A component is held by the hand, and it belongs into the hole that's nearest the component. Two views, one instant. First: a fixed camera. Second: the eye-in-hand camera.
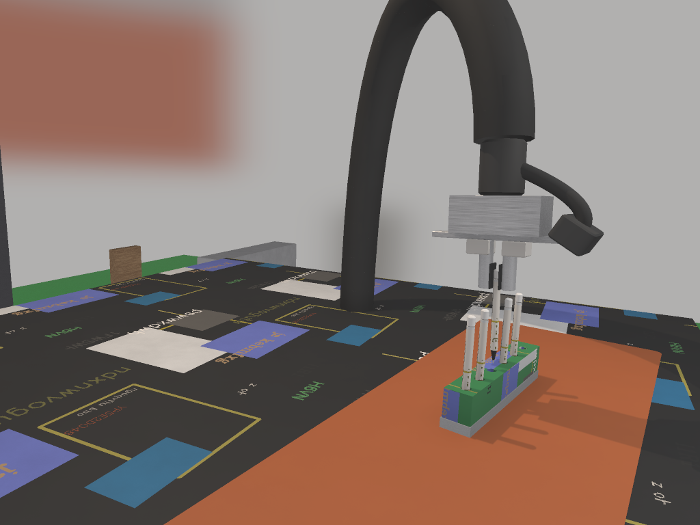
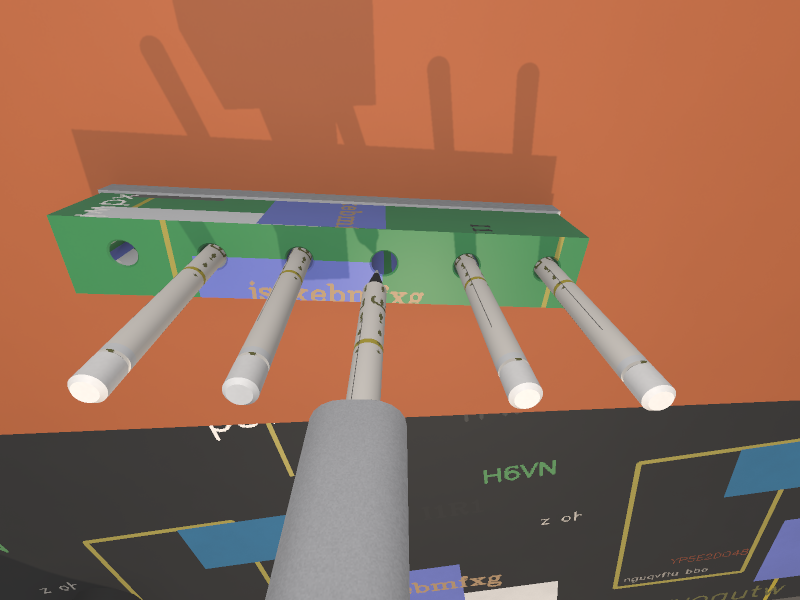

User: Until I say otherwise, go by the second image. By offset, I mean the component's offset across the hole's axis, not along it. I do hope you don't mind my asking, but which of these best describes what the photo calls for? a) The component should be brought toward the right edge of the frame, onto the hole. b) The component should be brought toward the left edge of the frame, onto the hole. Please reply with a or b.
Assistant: a

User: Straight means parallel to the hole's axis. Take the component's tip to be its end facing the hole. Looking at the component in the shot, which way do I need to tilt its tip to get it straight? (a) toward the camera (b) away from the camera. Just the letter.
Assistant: b

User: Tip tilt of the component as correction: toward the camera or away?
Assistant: As correction, the tip should be tilted 3° away from the camera.

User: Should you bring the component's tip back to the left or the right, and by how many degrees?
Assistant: The left, 2°

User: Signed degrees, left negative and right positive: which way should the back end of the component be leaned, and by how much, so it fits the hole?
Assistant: +2°
